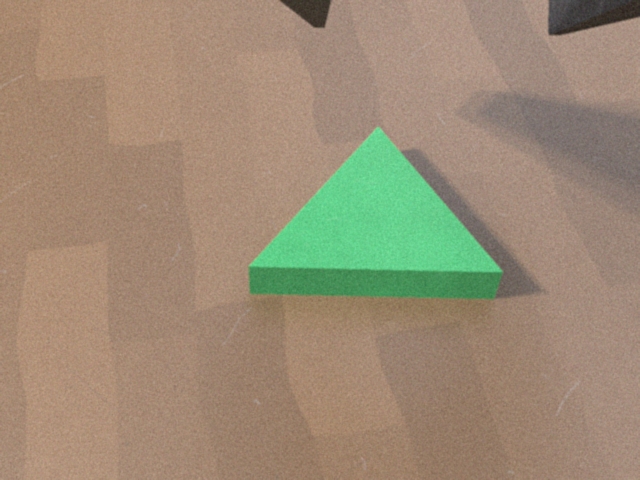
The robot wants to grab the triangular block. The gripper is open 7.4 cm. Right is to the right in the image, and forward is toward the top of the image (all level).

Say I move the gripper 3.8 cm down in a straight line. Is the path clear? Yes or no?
Yes
